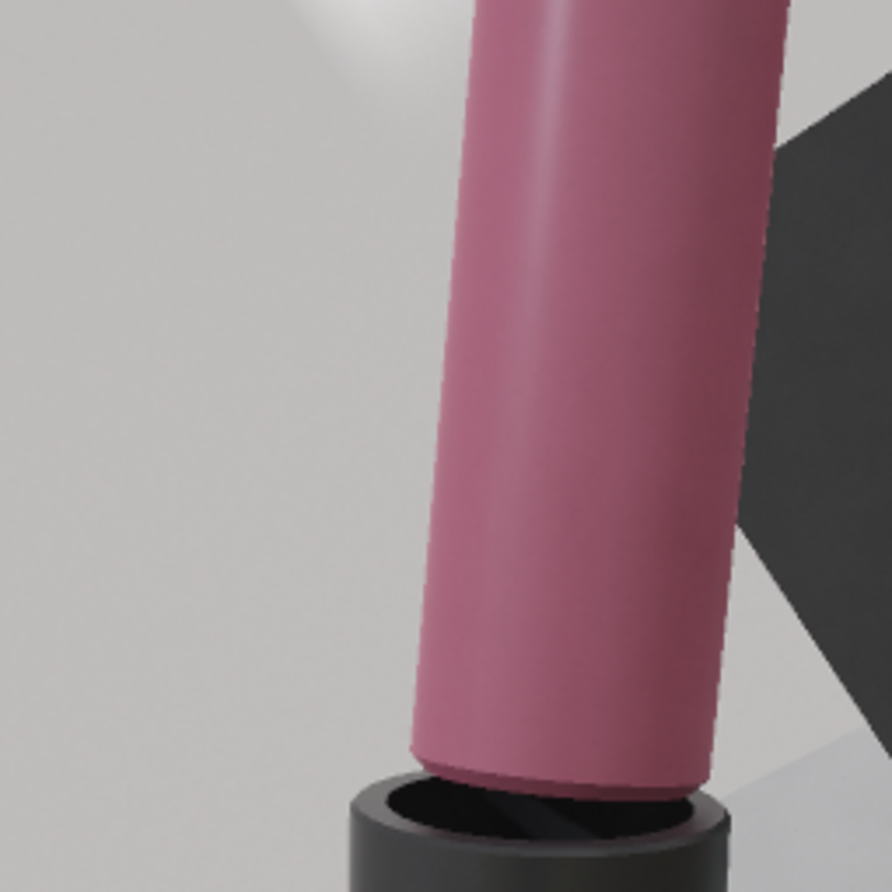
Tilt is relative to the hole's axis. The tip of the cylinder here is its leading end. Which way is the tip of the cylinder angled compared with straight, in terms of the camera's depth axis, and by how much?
Toward the camera, 6°
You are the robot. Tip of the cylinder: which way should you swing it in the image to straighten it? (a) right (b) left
a
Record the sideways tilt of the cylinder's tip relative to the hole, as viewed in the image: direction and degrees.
Left, 4°
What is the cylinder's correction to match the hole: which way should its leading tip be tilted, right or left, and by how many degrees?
Right, 4 degrees
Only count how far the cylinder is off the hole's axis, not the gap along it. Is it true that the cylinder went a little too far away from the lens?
Yes
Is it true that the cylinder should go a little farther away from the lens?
No
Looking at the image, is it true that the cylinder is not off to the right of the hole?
No
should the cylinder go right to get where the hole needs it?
no
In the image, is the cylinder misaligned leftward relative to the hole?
No
